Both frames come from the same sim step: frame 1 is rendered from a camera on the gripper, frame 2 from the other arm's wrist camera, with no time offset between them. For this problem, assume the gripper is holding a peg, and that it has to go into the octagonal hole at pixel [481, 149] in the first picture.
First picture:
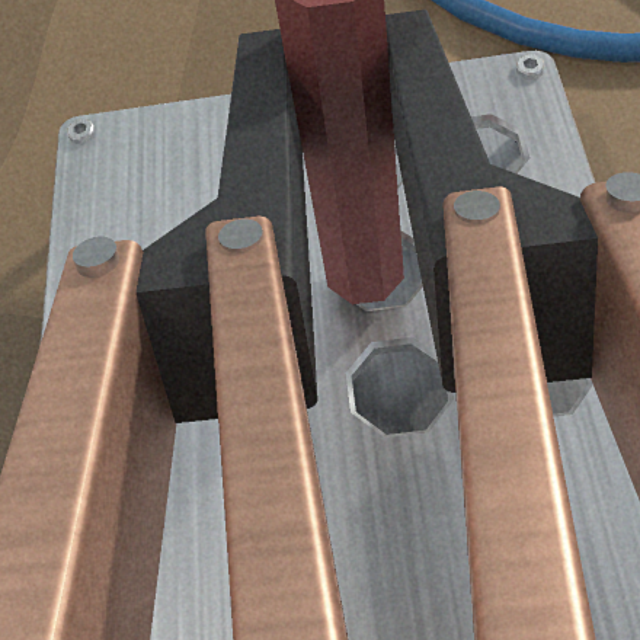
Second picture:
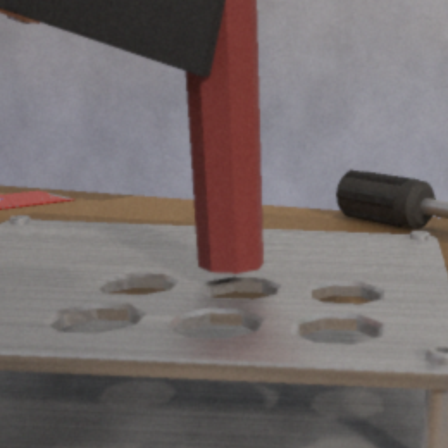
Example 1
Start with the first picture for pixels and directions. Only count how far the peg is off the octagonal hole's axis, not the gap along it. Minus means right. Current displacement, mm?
23.0 mm

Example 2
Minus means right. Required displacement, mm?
-23.0 mm

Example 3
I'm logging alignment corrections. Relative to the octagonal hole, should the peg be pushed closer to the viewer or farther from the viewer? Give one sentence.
It should be pushed farther from the viewer.

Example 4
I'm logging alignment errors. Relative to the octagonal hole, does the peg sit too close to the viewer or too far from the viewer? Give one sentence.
It sits too close to the viewer.

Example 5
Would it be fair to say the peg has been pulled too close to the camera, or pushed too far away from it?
pulled
